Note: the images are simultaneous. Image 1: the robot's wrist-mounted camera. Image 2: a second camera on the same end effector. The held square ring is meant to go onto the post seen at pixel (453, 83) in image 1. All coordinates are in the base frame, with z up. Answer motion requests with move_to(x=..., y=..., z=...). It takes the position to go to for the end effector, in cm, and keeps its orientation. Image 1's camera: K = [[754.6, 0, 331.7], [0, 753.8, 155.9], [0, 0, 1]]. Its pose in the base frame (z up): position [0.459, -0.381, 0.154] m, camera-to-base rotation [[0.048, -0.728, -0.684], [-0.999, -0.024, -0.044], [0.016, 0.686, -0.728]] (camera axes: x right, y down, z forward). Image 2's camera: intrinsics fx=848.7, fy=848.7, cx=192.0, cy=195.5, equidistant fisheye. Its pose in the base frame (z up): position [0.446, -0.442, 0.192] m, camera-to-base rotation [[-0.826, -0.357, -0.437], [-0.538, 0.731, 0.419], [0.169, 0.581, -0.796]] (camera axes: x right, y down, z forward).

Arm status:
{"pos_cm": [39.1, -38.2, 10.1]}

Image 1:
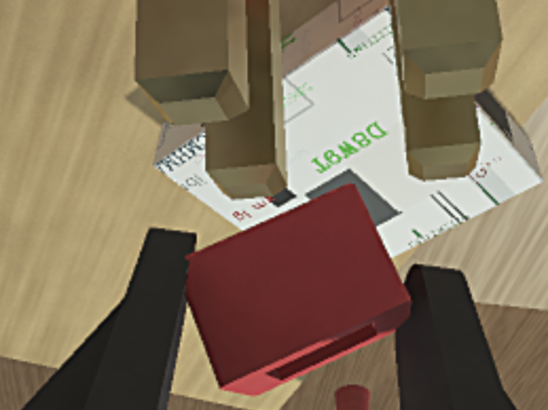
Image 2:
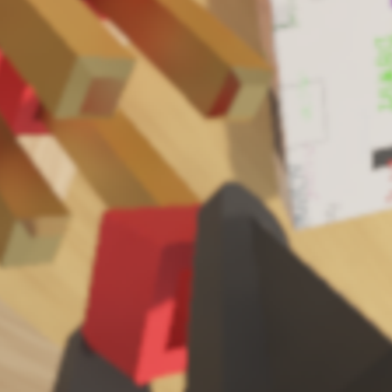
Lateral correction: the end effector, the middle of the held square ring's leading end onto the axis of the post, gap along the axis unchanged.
move_to(x=40.1, y=-40.1, z=10.4)
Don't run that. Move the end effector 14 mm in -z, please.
move_to(x=39.1, y=-38.2, z=8.7)
